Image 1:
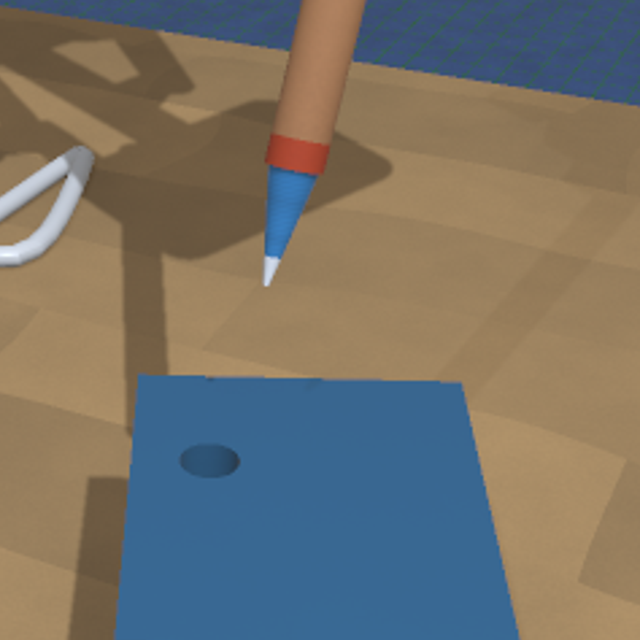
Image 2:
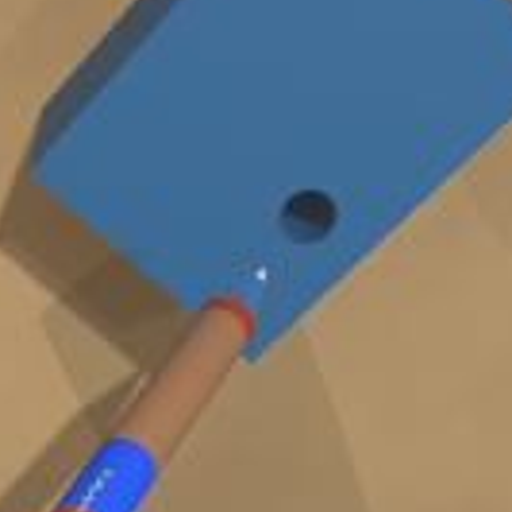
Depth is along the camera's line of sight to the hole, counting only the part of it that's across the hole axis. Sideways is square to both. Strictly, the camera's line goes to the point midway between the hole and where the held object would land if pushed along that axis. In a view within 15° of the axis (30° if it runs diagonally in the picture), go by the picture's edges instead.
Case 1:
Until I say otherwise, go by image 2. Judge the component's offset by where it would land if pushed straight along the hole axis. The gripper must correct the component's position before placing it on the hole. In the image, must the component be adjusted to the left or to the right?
To the right

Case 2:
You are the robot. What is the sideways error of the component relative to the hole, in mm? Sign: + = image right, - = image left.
-8.2 mm

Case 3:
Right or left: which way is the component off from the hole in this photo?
It's off to the left.

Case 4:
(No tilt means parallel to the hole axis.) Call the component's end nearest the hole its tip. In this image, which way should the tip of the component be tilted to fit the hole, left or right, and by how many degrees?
Left, 21 degrees

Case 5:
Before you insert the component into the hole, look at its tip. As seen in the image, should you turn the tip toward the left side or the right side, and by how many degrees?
The left side, 21 degrees

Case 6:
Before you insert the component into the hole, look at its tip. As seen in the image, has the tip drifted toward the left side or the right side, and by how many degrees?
The right side, 21 degrees

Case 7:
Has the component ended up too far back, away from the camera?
No

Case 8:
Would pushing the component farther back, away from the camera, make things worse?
No

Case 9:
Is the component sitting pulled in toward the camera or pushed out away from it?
Pulled in toward the camera, 3.2 mm.
